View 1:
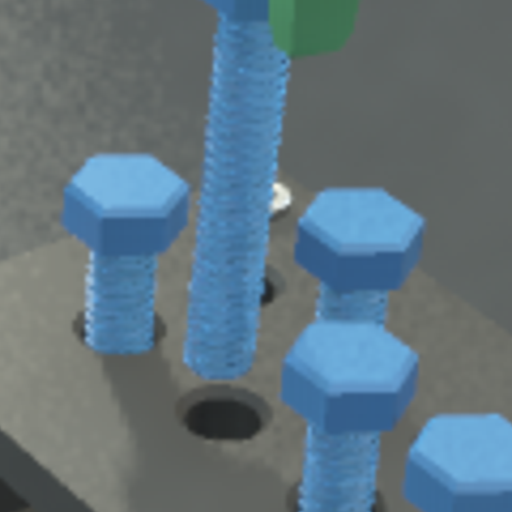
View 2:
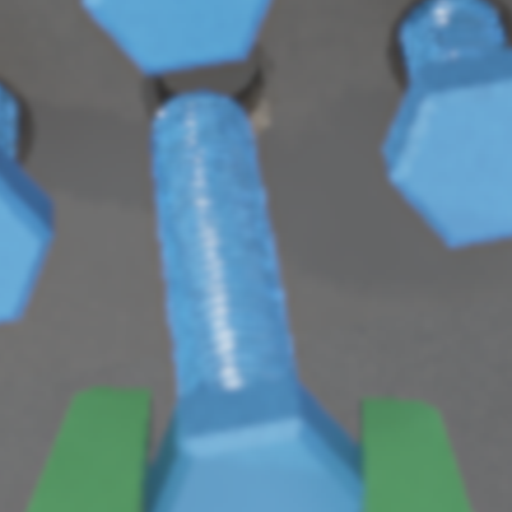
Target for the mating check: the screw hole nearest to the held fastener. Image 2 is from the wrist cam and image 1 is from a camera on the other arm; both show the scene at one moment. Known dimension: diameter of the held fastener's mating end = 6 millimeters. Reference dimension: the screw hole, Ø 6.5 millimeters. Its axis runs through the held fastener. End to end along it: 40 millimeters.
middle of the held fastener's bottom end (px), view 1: (218, 361)
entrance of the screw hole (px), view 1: (223, 412)
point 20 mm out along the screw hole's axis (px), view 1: (239, 212)
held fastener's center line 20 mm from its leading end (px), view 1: (240, 159)
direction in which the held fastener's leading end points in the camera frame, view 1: [-0.05, 0.82, 0.58]
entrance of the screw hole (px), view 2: (210, 90)
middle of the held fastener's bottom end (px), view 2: (200, 135)
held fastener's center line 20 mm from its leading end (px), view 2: (226, 307)
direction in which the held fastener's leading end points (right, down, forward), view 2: [-0.08, -0.26, 0.96]
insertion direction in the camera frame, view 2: [-0.05, -0.27, 0.96]
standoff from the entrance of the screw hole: 5 mm
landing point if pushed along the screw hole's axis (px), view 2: (197, 97)
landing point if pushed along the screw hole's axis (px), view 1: (214, 408)
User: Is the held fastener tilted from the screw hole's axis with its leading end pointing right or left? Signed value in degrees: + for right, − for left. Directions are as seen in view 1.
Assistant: -1
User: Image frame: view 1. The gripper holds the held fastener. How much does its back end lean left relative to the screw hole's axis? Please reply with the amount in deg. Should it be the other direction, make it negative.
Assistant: -1
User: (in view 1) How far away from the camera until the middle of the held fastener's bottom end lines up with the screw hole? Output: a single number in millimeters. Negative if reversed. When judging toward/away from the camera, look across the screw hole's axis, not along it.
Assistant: 0
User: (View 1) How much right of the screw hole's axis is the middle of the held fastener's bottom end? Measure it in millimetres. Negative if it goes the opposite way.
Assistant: -1
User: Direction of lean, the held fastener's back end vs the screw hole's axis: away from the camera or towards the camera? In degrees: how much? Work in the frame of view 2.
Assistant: 1° towards
